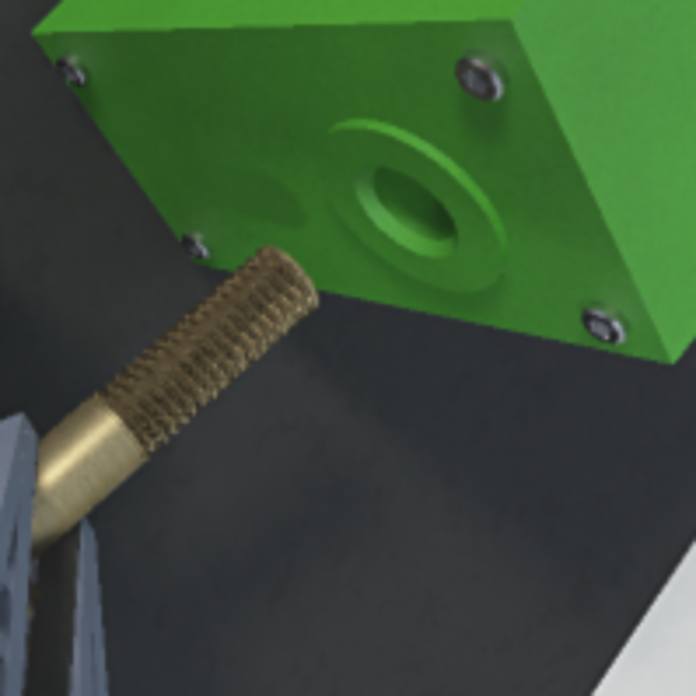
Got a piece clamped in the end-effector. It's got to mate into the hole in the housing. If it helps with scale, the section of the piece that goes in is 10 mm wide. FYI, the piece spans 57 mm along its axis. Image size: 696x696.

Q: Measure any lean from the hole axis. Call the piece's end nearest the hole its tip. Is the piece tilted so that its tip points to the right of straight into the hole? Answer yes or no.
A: yes
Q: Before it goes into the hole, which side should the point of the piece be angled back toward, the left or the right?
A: It should be angled back toward the left.
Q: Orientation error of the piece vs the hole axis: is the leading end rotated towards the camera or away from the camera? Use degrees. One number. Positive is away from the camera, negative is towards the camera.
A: -2
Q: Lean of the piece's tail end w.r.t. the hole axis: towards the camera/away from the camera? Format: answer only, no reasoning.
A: Away
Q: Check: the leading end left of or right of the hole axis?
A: Left
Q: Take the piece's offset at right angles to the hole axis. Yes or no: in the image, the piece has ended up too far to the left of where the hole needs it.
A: Yes
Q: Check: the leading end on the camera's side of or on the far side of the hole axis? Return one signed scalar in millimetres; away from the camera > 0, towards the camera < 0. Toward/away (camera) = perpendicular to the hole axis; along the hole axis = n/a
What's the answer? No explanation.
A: +12.9
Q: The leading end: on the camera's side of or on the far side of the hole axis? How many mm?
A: 12.9 mm to the far side
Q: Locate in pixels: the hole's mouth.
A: [406, 212]
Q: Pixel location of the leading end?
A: [290, 276]
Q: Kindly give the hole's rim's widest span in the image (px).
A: 101
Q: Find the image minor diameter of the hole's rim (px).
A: 49
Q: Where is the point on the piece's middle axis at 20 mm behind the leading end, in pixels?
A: [165, 386]
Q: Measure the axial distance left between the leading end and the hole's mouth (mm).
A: 8.9
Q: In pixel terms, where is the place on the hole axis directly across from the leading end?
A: [356, 270]
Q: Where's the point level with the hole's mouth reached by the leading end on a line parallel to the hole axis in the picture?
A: [336, 223]
